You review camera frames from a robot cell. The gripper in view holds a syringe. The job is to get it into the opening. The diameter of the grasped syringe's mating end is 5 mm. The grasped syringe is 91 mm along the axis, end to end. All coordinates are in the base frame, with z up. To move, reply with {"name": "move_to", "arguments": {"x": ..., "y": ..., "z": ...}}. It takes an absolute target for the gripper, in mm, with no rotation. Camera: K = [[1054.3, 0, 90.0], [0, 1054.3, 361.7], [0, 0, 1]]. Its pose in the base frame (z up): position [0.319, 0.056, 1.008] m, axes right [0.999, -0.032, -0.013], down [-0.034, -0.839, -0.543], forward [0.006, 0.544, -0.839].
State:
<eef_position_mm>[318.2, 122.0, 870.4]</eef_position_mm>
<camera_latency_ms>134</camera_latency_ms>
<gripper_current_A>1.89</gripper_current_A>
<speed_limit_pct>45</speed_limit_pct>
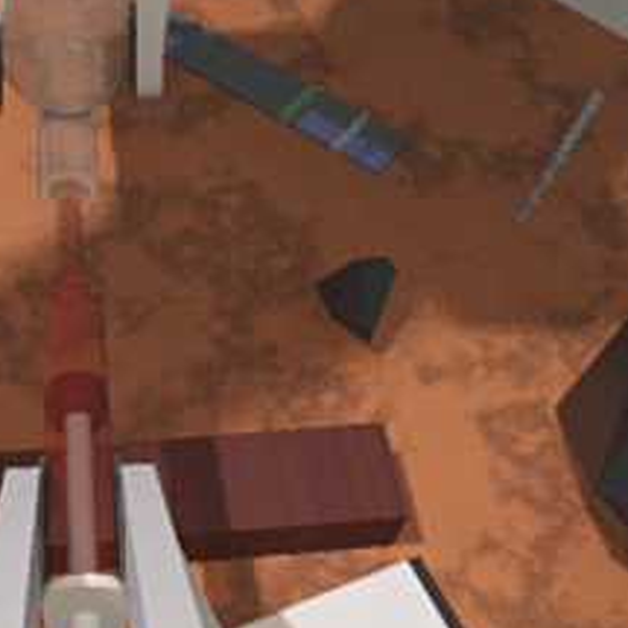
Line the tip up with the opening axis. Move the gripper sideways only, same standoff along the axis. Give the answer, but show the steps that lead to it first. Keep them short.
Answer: Now at [318.2, 122.0, 870.4]
Move by [0.2, 0.2, 2.4]
x: 318.2 + 0.2 = 318.4
y: 122.0 + 0.2 = 122.2
z: 870.4 + 2.4 = 872.8
So: {"name": "move_to", "arguments": {"x": 318.4, "y": 122.2, "z": 872.8}}
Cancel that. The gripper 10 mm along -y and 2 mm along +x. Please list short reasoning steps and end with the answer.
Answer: Now at [318.2, 122.0, 870.4]
Move by [2.0, -10.0, 0.0]
x: 318.2 + 2.0 = 320.2
y: 122.0 - 10.0 = 112.0
z: 870.4 + 0.0 = 870.4
So: {"name": "move_to", "arguments": {"x": 320.2, "y": 112.0, "z": 870.4}}
